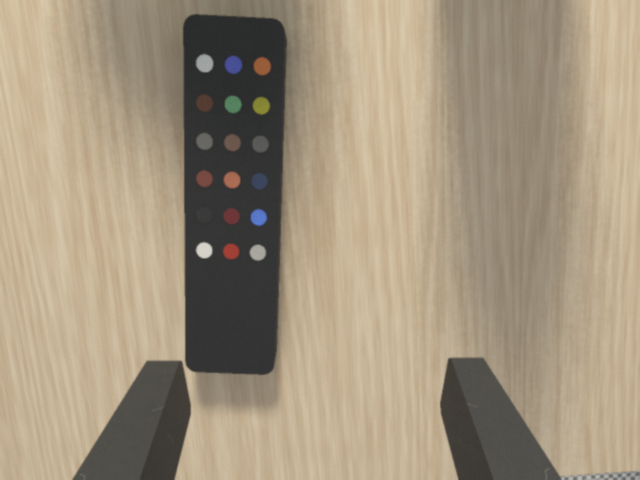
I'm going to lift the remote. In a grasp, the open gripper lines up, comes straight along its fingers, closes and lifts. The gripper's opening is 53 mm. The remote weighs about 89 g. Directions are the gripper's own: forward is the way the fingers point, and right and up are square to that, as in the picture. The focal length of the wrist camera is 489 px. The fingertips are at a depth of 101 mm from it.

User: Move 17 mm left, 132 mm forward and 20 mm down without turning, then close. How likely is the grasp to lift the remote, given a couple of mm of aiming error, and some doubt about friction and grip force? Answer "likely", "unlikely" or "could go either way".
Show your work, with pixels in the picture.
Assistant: Open fingertips: (218, 194) and (334, 193)
Their height above the table: 8 mm
Way in: a finger hits the remote at (205, 217).
Answer: unlikely
